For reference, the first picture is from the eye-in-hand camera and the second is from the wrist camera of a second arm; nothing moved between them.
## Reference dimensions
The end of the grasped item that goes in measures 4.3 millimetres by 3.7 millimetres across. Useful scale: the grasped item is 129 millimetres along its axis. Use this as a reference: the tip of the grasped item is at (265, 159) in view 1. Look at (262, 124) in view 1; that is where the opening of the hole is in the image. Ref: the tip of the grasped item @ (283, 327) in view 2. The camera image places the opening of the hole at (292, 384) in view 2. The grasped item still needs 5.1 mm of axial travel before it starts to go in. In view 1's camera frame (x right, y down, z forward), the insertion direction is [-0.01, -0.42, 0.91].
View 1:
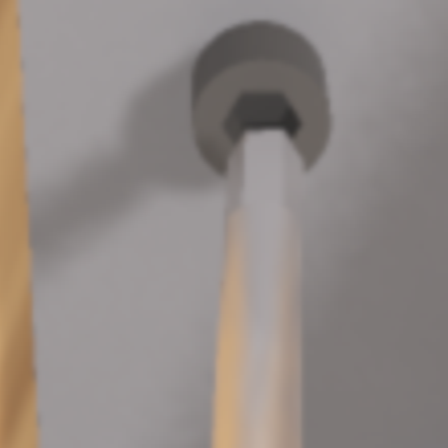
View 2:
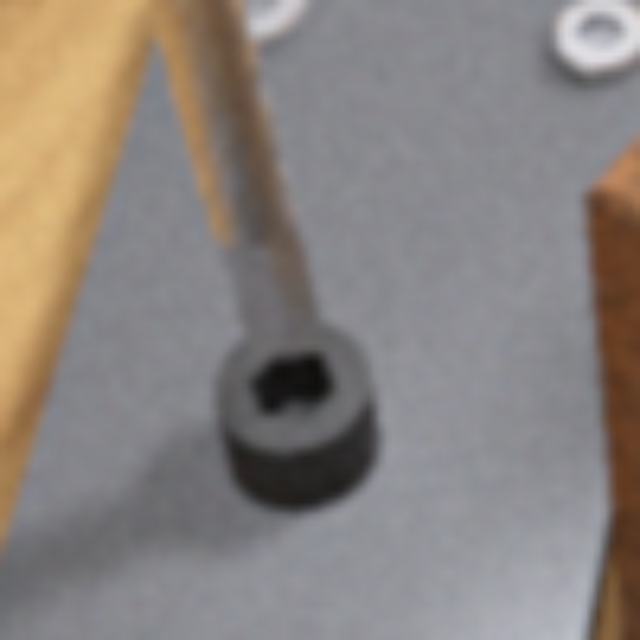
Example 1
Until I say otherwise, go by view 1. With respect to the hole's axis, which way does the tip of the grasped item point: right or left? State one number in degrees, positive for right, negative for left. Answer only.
3
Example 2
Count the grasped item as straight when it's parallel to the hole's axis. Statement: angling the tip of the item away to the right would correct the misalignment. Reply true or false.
false
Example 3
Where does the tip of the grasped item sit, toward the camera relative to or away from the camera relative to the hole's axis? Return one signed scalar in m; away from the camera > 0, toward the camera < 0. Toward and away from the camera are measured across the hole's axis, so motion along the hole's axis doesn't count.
-0.0001
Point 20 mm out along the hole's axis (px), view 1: (274, 275)
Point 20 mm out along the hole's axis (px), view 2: (252, 156)
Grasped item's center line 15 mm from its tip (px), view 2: (237, 155)
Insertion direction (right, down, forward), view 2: [-0.07, 0.68, 0.73]
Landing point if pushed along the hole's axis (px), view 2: (293, 383)
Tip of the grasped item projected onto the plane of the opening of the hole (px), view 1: (262, 123)
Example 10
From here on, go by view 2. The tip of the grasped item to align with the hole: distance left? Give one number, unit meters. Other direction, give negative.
0.0000
